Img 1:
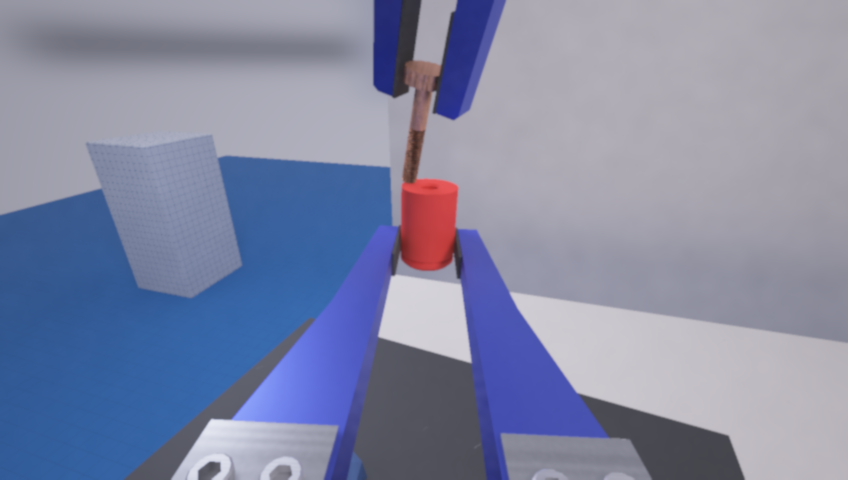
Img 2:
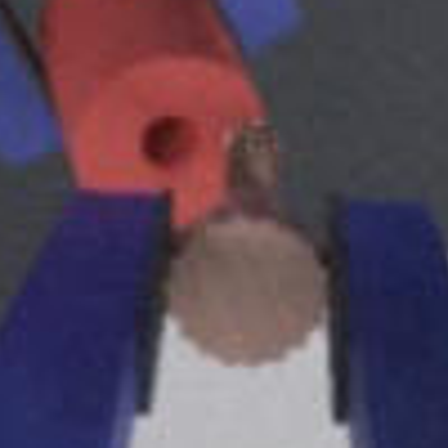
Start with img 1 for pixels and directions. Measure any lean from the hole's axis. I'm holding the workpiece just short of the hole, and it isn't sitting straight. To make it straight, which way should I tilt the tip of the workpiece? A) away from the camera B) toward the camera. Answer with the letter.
B
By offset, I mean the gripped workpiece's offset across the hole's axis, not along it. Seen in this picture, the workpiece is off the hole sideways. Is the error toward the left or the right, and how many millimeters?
Toward the left, 6.7 mm
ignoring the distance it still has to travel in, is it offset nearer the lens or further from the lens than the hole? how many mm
further from the lens, 3.3 mm
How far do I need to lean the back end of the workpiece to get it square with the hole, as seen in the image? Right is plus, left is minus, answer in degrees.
-8°
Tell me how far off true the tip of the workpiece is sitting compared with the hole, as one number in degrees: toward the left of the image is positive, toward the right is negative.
8°
